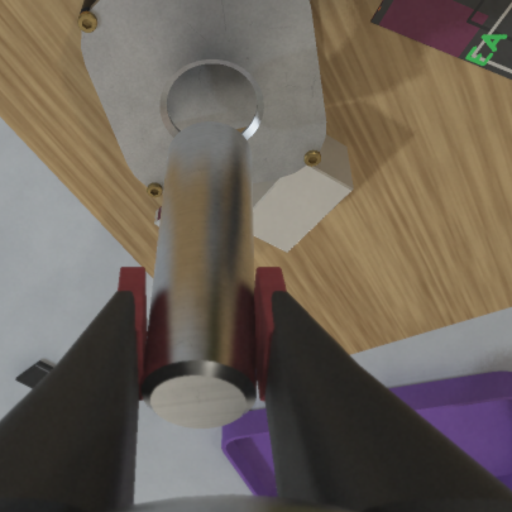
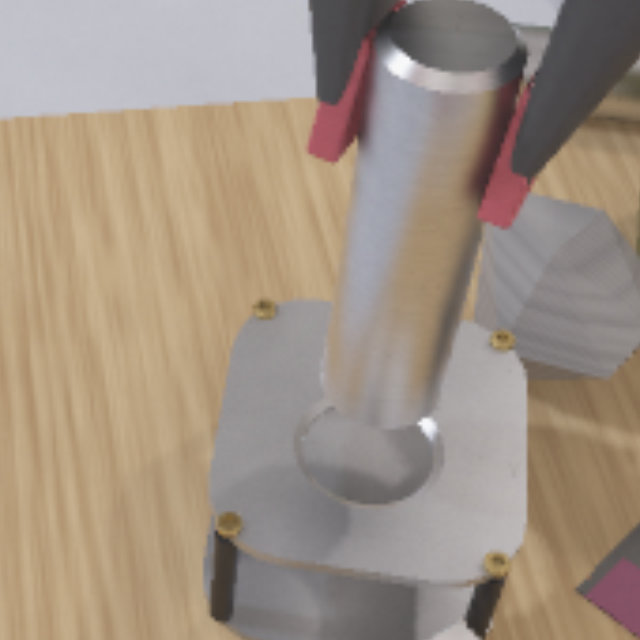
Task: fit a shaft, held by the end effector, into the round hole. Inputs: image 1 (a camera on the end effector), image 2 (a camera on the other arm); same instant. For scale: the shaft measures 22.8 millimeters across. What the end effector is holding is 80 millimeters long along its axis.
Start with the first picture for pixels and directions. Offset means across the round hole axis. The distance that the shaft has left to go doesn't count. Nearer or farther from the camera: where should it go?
nearer
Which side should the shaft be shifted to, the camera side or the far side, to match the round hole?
The camera side, 1 mm.
